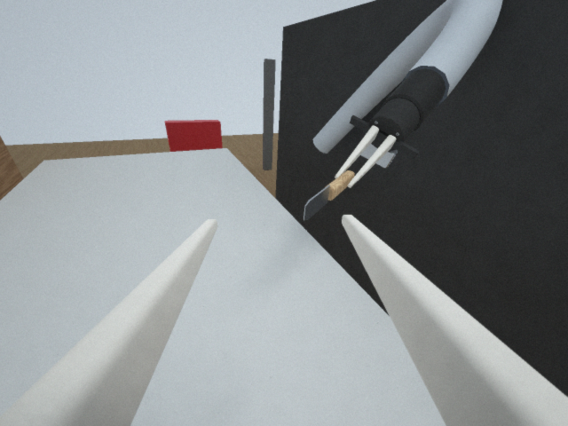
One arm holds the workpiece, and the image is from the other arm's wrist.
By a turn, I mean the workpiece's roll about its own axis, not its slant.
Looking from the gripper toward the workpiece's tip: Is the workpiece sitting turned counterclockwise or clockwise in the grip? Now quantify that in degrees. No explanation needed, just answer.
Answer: clockwise, 18°
